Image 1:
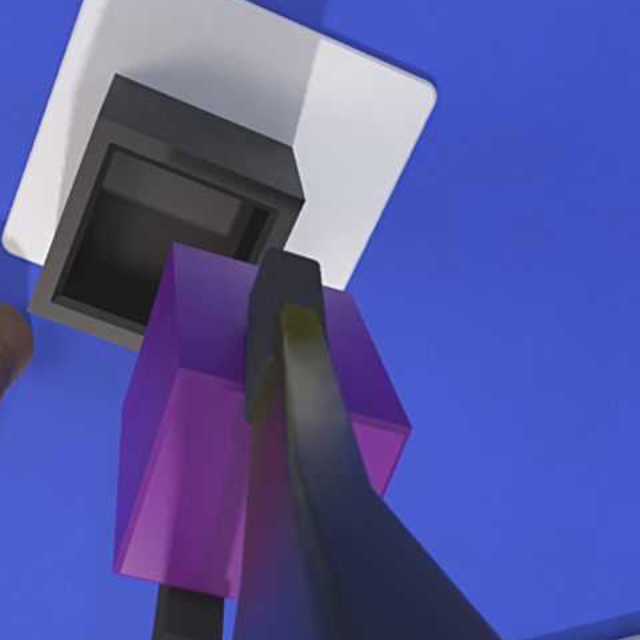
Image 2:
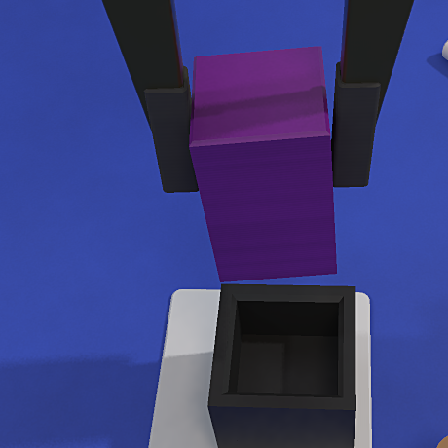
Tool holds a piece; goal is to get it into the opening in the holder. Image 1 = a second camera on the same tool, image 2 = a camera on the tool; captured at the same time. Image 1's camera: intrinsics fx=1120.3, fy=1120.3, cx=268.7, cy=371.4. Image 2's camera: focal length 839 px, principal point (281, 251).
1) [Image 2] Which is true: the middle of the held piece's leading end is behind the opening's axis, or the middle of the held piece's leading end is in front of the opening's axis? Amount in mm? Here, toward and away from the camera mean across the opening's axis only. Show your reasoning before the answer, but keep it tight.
Image 2: tip at (277, 235), opening at (285, 343)
Image 1: tip at (234, 348), opening at (163, 256)
Let g be the gap along the axis, d the offset away from image 2's camera, and s the offset to the right in image 2
s ≈ 0.0 mm
In image 2 it looks 25.9 mm out along the axis: 0.51 g + 0.86 d = 25.9
In image 1 it looks 12.0 mm across the axis (right is positive): 0.99 d - 0.15 s = 12.0
Solving: g = 30.3 mm, d = 12.1 mm
Answer: 12.1 mm behind
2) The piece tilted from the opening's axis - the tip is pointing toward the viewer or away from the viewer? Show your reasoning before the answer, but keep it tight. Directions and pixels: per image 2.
Tip at (277, 235)
30 mm back along its center line: (265, 145)
If it were straight, that would be at (270, 148)
The difference has a component of 4.1 px away from the viewer
At about 3.42 px/mm, that's 4.1 / 3.42 = 1.2 mm
Its back end leans asin(1.2 / 30) = 2° that way, so its tip points toward the viewer
Answer: Toward
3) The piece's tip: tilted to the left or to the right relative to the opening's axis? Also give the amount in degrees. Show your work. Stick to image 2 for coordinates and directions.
Tip at (277, 235)
30 mm back along its center line: (265, 145)
If it were straight, that would be at (270, 148)
The difference has a component of 5.2 px to the left
At about 4.71 px/mm, that's 5.2 / 4.71 = 1.1 mm
Its back end leans asin(1.1 / 30) = 2° that way, so its tip points to the right
Answer: 2° right
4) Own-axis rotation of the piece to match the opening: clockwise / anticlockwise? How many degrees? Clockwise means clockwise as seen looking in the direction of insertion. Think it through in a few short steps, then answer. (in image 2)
Across its tip, its midline runs from (224, 239) to (329, 231)
Matched to the opening, that would run from (224, 235) to (330, 234)
So it's rolled about 5° anticlockwise
Answer: 5° clockwise
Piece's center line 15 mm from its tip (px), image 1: (241, 392)
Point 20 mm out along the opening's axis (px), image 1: (158, 301)
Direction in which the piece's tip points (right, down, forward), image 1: [-0.09, -0.41, 0.91]
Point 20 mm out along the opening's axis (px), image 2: (281, 301)
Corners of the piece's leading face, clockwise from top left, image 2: (225, 200), (326, 192), (333, 273), (223, 281)
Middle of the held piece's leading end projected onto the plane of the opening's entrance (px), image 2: (282, 304)
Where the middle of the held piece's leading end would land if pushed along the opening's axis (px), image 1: (231, 275)
